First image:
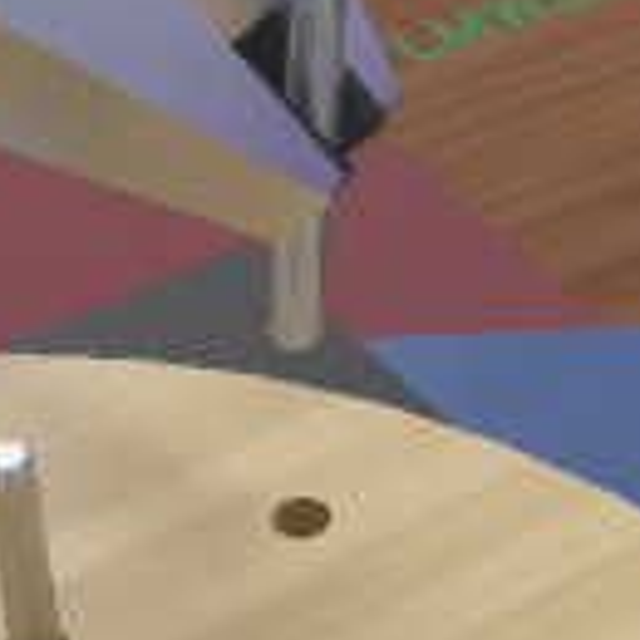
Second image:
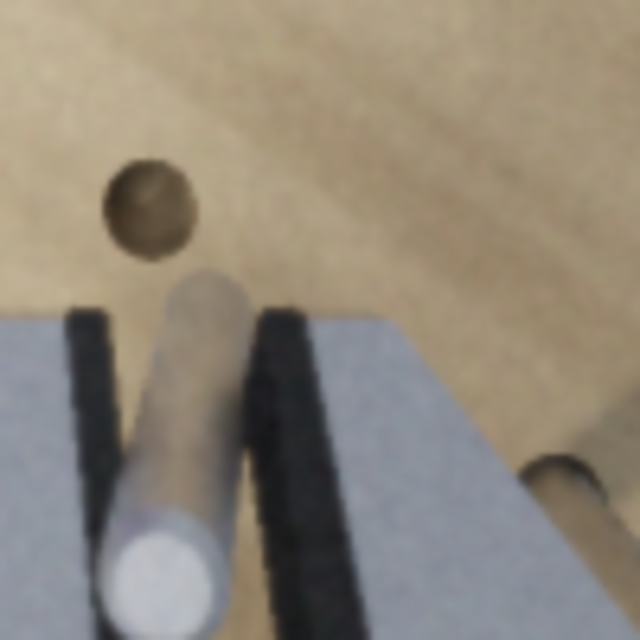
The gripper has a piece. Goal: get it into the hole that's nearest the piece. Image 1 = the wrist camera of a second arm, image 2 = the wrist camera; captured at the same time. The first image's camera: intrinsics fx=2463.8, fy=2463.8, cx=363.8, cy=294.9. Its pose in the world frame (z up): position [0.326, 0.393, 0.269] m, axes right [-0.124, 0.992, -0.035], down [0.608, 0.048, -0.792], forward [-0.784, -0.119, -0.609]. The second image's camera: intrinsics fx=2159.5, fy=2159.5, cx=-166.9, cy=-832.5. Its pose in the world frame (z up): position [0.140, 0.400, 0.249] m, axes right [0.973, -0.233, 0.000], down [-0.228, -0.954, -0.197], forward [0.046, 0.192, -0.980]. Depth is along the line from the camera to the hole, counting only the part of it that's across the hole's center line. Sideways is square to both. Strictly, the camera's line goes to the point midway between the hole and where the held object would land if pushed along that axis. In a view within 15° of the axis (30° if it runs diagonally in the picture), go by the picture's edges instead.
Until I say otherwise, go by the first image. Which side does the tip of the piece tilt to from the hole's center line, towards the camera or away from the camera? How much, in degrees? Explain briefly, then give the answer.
If it were straight, the piece would be seen about 52° from end-on
It's seen about 62° from end-on
Its tail end leans 62 - 52 = 10° away from the camera, so its tip points towards the camera
So: towards, 10°
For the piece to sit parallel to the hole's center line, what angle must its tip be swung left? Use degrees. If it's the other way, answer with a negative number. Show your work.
Tip at [294, 340]
30 mm back along its center line: [316, 35]
If it were straight, that would be at [276, 64]
The difference has a component of 42.9 px right
At about 11.67 px/mm, that's 42.9 / 11.67 = 3.7 mm
Its tail end leans asin(3.7 / 30) = 7° that way, so its tip points left
So: -7
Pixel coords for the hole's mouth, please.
[301, 517]
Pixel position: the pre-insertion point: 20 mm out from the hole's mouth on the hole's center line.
[290, 358]
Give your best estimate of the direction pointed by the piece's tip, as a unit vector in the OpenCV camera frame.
[-0.08, 0.89, 0.45]
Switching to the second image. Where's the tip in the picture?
[210, 316]
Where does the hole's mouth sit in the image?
[150, 209]
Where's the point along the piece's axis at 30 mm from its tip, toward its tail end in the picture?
[172, 530]
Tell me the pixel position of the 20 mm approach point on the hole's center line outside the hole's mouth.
[204, 314]
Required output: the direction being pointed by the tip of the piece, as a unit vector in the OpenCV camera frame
[0.21, 0.23, 0.95]
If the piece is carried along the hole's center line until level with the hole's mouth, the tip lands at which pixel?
[149, 200]
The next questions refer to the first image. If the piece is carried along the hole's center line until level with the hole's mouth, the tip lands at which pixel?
[306, 518]
